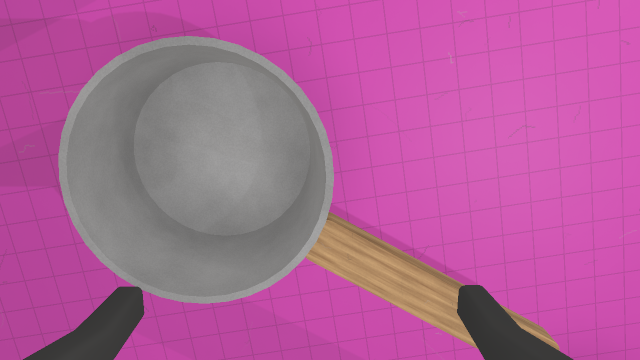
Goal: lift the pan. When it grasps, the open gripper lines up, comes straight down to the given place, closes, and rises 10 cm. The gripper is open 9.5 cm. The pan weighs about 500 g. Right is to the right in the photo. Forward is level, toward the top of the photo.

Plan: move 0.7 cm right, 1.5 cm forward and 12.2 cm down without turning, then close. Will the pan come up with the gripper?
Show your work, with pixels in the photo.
Open fingertips: (229, 168) and (408, 169)
Their height above the table: 2.4 cm
Way in: clear.
The fingers overlap it by 4.4 cm from their tips.
Width at the pads: 0.5 cm
Once gripped, the pads press on it about 5° from head-on.
Weight: about 500 g
Center of mass: (230, 169), 4.8 cm horizontally from the middle of where it's gripped
The pads can hold that.
Answer: Yes

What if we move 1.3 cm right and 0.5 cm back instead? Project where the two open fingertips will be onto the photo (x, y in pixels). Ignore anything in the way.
(187, 315) and (499, 314)

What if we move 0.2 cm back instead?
(142, 309) and (455, 308)

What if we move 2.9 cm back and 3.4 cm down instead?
(178, 330) and (427, 329)

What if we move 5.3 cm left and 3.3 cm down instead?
(27, 260) and (288, 259)

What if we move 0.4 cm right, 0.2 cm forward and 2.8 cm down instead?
(181, 259) and (448, 258)

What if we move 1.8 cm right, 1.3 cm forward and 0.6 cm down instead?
(204, 253) and (512, 252)

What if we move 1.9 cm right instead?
(205, 302) and (519, 300)

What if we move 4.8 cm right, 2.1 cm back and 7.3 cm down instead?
(305, 268) and (513, 268)
